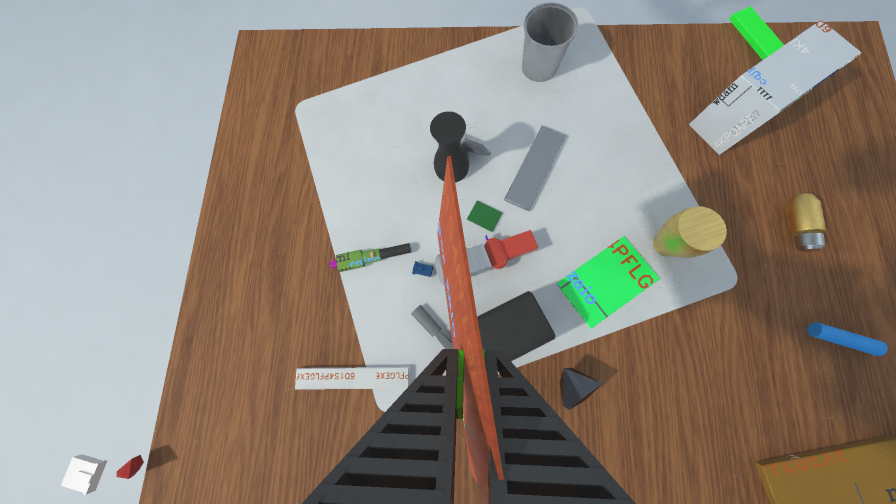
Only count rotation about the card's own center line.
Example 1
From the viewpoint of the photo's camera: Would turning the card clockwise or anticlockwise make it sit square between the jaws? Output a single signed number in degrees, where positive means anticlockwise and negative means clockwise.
8
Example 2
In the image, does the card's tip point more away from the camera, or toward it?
away
